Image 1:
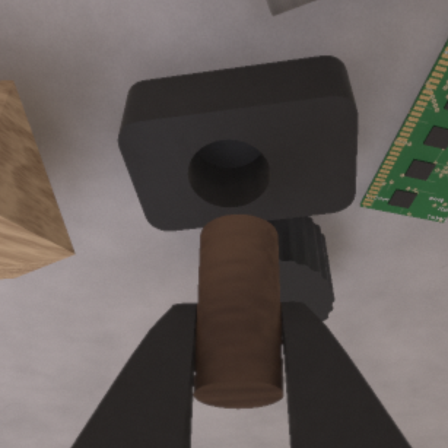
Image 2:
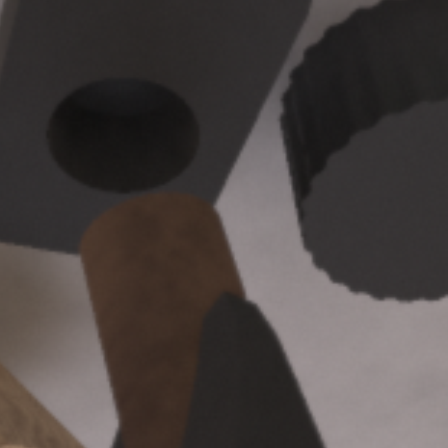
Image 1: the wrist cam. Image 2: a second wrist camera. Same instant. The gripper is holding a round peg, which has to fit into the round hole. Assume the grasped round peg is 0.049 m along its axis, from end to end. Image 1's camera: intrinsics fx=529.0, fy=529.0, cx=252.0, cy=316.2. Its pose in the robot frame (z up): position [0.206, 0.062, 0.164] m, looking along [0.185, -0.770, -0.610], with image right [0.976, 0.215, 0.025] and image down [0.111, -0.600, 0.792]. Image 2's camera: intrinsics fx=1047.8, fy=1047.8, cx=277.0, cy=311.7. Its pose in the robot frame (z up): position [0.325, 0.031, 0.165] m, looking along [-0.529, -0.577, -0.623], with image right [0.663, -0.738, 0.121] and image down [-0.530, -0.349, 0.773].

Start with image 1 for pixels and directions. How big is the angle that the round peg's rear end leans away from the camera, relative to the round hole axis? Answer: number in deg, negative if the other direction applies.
11
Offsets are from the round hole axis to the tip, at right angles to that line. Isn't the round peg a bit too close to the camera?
No
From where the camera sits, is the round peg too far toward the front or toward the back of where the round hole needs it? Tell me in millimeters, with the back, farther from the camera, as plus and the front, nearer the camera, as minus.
+3 mm
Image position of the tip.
[239, 238]
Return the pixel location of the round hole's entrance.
[229, 175]
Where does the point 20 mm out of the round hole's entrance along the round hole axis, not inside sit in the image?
[229, 217]
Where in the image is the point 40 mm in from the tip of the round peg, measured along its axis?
[239, 364]
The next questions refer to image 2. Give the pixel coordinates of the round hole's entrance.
[124, 138]
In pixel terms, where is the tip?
[152, 240]
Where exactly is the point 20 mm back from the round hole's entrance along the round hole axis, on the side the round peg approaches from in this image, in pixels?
[127, 220]
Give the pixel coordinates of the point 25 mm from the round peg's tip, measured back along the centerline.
[188, 372]
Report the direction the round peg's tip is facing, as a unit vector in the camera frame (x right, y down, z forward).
[-0.28, -0.81, 0.52]
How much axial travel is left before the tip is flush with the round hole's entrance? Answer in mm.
26 mm
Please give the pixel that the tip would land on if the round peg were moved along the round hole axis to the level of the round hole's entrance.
[145, 131]
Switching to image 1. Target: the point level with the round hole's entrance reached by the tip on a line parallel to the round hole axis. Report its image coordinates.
[238, 182]
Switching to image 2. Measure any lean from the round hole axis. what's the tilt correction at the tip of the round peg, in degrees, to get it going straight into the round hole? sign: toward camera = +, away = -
-6°
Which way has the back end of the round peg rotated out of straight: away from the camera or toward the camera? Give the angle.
Away from the camera, 6°
